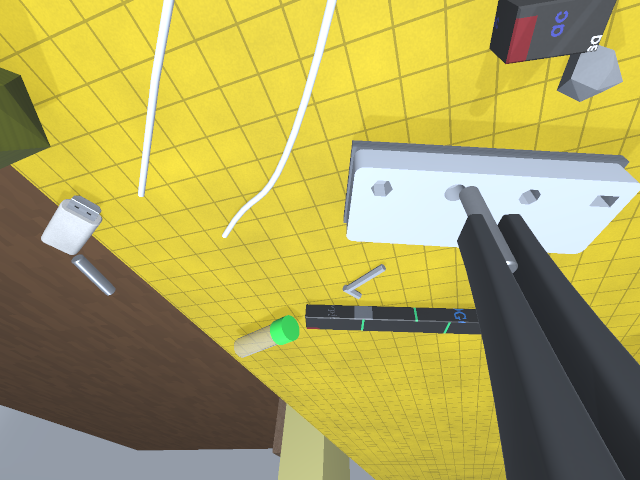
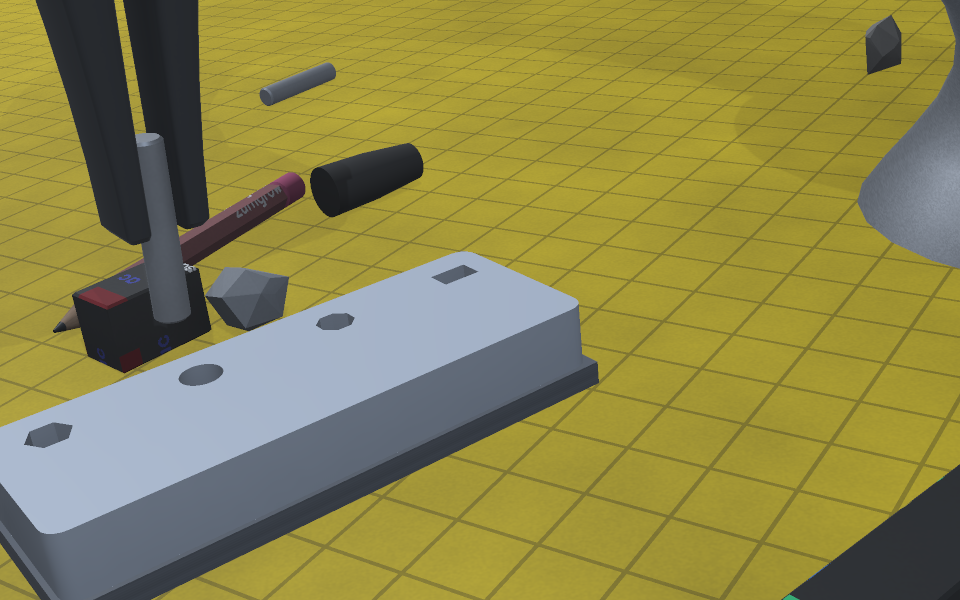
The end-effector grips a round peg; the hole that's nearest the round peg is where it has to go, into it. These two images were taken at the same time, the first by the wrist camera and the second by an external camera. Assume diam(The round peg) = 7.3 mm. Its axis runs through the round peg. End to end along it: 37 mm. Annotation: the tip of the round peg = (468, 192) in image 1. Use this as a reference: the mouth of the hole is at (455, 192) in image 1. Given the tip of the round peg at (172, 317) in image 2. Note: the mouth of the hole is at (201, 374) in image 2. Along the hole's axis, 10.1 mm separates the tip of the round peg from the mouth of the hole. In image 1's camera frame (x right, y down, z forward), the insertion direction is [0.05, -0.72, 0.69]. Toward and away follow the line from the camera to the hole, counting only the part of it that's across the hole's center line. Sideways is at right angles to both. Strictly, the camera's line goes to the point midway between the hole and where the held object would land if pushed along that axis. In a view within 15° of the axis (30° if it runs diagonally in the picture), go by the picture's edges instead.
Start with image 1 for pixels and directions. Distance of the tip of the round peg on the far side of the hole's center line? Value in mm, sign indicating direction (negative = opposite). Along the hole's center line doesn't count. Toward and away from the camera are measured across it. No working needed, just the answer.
-7
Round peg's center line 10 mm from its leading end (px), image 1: (476, 210)
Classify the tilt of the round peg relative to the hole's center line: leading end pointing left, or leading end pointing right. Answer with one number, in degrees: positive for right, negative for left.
-1
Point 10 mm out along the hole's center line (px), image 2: (191, 329)
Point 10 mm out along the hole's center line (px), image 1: (461, 208)
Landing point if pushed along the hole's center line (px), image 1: (461, 177)
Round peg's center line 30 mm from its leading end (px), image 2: (149, 174)
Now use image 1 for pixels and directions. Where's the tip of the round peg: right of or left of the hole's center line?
Right
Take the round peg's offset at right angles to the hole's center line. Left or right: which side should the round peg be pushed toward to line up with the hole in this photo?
left
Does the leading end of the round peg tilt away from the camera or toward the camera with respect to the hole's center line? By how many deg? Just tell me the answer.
Toward, 3°
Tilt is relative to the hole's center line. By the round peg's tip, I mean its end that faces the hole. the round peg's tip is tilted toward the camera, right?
yes
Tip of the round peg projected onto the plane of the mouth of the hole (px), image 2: (183, 361)
